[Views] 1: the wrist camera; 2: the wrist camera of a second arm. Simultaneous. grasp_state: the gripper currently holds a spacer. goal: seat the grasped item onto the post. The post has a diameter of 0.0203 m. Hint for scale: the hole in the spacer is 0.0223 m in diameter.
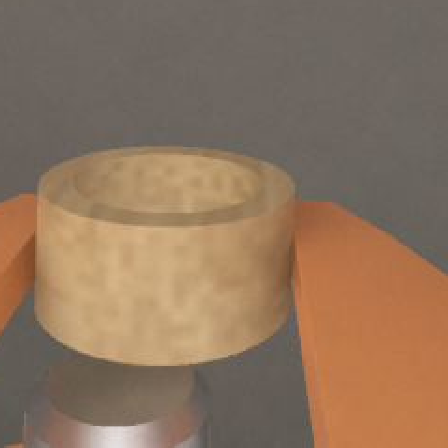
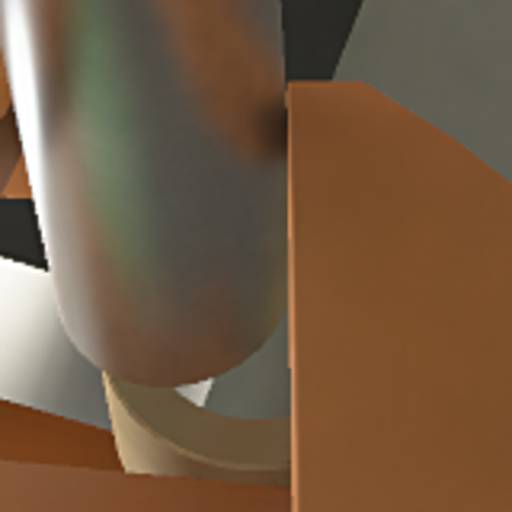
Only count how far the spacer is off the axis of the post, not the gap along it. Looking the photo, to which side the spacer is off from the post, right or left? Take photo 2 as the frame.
Right
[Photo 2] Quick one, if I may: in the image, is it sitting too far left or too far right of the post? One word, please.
right
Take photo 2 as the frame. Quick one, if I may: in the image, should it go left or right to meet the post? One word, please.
left
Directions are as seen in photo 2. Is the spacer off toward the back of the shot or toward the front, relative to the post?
Toward the back
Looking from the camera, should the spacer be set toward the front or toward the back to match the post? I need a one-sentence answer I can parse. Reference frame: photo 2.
It should be set toward the front.
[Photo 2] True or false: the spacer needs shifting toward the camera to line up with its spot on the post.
True
